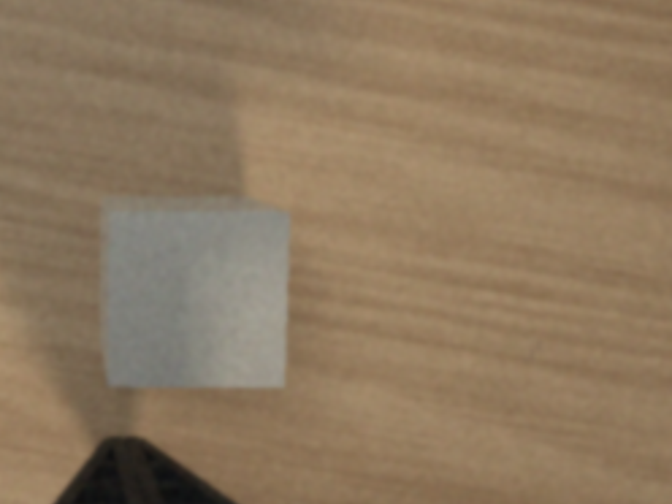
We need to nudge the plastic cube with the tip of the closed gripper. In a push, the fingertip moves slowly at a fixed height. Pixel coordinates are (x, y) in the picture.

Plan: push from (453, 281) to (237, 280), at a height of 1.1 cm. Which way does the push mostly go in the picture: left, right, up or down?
left

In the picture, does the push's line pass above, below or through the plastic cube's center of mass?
Through it

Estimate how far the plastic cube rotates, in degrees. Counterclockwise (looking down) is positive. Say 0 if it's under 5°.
0
